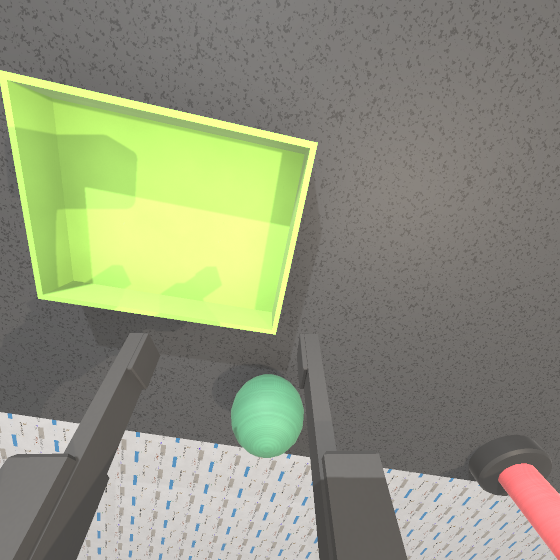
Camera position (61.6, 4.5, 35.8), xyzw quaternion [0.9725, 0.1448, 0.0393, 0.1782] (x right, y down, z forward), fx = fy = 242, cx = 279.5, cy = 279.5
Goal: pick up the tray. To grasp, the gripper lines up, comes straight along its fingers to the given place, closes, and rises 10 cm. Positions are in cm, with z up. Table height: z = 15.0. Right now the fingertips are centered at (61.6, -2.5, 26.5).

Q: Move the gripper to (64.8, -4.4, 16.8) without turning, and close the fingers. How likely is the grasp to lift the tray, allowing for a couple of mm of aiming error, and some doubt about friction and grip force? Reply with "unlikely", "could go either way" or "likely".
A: unlikely

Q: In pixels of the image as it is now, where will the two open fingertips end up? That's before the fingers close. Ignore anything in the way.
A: (241, 302) and (315, 303)

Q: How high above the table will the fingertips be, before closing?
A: 1.8 cm

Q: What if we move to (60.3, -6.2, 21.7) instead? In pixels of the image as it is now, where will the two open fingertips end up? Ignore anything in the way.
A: (162, 340) and (257, 341)

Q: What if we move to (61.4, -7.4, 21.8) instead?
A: (174, 358) and (267, 358)
